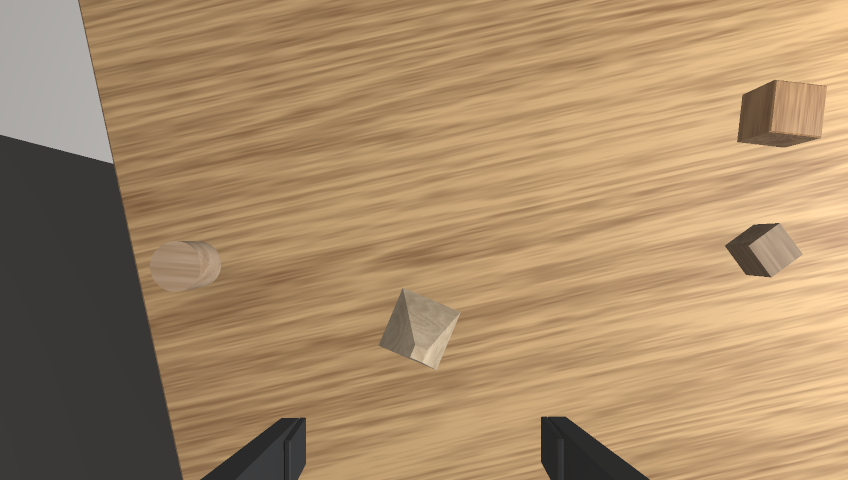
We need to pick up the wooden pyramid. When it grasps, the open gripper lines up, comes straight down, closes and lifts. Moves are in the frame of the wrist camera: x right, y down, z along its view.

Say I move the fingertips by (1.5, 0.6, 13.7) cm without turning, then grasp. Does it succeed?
Yes
